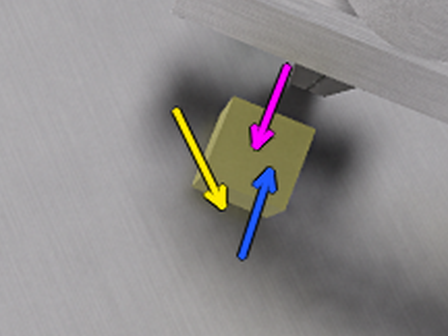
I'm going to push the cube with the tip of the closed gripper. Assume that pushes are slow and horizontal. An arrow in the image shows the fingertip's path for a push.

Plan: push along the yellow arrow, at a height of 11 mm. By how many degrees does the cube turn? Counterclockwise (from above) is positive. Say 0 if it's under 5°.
40
